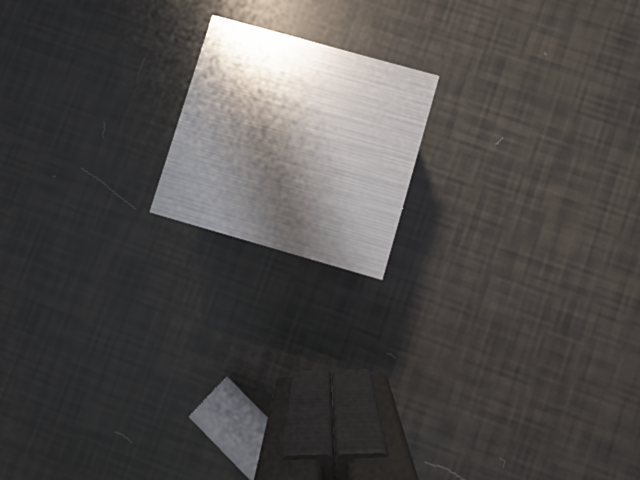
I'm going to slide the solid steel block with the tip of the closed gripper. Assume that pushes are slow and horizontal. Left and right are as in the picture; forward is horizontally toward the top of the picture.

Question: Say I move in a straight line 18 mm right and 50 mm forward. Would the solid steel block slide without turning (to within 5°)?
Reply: No.
